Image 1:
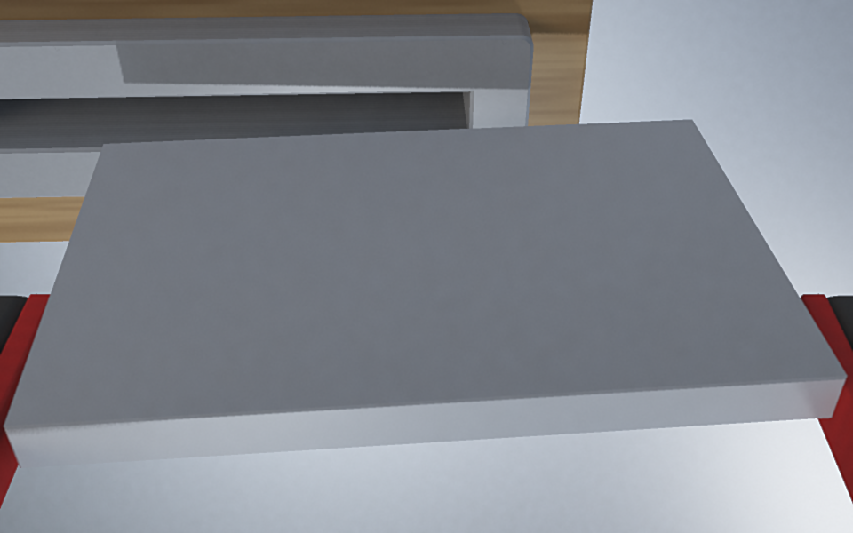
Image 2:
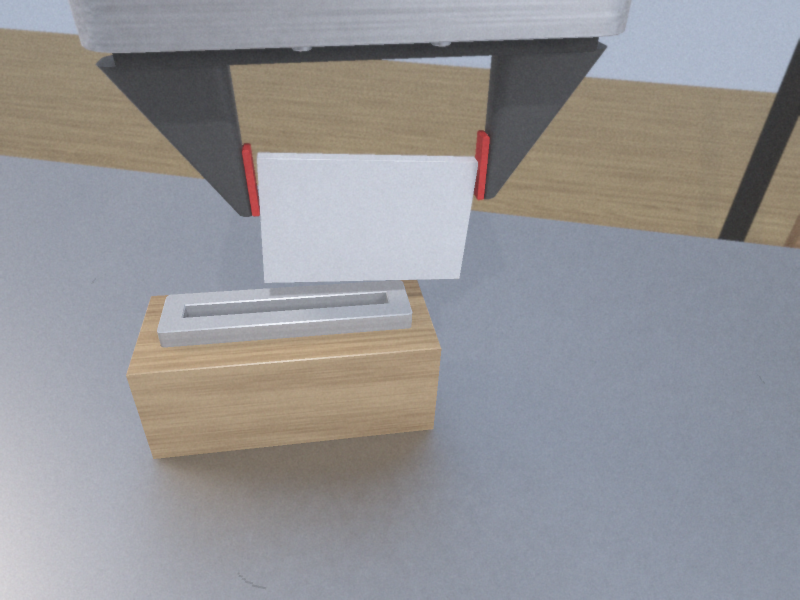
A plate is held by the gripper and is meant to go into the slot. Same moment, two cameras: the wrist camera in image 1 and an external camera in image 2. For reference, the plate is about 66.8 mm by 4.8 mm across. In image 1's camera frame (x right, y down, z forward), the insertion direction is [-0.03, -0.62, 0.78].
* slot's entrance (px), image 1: [186, 123]
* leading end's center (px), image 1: [403, 148]
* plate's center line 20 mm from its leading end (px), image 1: [416, 252]
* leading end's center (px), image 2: [364, 277]
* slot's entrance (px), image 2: [288, 303]
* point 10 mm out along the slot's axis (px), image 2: [286, 279]
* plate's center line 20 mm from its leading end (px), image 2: [366, 225]
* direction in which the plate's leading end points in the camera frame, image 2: [-0.08, 0.83, 0.56]
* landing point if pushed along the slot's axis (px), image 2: [364, 297]
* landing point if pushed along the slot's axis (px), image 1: [402, 112]
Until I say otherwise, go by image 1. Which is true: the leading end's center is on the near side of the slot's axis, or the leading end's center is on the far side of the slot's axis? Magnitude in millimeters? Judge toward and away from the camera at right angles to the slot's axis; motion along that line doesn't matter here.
6 mm to the near side
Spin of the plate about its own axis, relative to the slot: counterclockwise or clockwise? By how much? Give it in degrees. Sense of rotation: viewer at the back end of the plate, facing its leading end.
0 degrees
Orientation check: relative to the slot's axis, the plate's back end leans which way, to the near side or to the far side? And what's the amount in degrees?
1 degree to the near side
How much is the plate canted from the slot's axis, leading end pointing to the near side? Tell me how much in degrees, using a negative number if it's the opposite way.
-1
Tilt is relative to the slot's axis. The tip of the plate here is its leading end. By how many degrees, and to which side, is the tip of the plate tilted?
3° to the left
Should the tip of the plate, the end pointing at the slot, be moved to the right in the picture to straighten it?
Yes
